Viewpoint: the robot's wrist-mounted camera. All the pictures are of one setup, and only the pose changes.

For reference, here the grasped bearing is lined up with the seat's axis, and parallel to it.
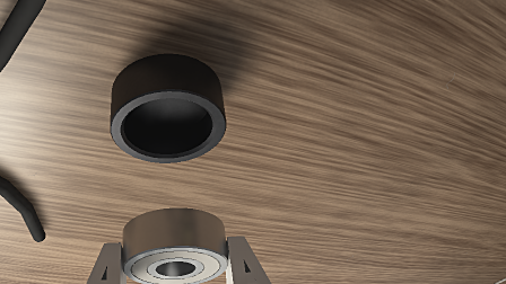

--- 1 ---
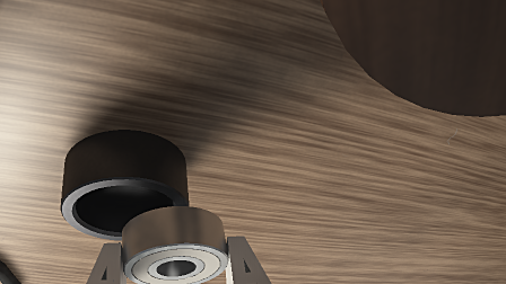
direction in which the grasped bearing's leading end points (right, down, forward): [-0.09, -0.81, 0.58]
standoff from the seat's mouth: 6.3 mm

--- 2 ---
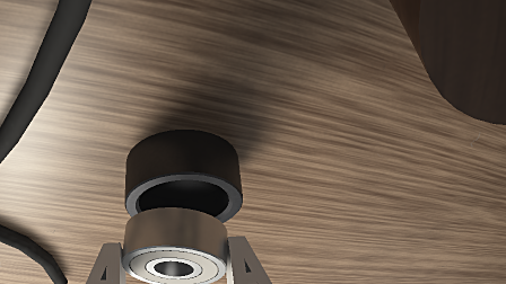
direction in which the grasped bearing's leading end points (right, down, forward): [0.06, -0.83, 0.55]
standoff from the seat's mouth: 12.5 mm

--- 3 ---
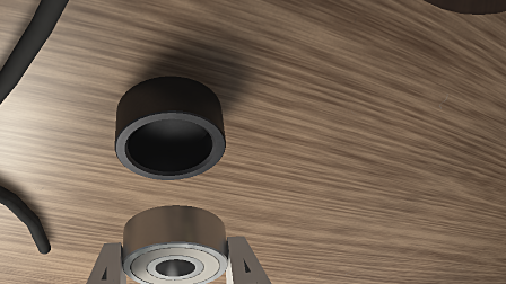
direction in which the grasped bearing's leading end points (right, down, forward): [-0.02, -0.80, 0.60]
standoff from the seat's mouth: 29.6 mm

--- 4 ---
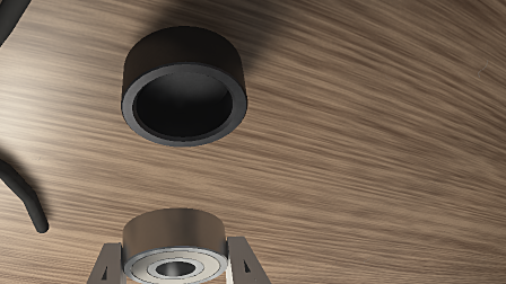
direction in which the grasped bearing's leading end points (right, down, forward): [-0.05, -0.83, 0.55]
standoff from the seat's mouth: 27.3 mm

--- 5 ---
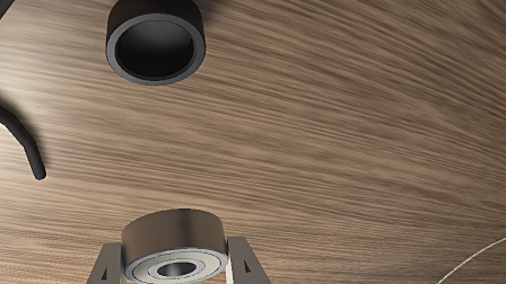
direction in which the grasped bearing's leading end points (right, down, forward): [-0.12, -0.84, 0.53]
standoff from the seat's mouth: 60.8 mm

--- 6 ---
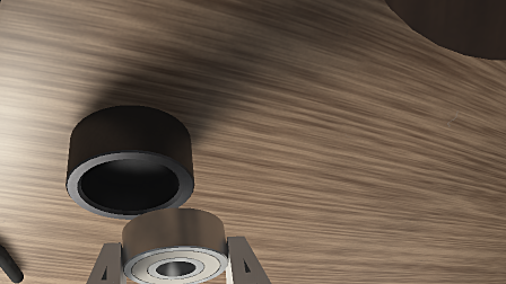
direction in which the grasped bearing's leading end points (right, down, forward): [-0.07, -0.83, 0.55]
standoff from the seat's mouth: 11.1 mm
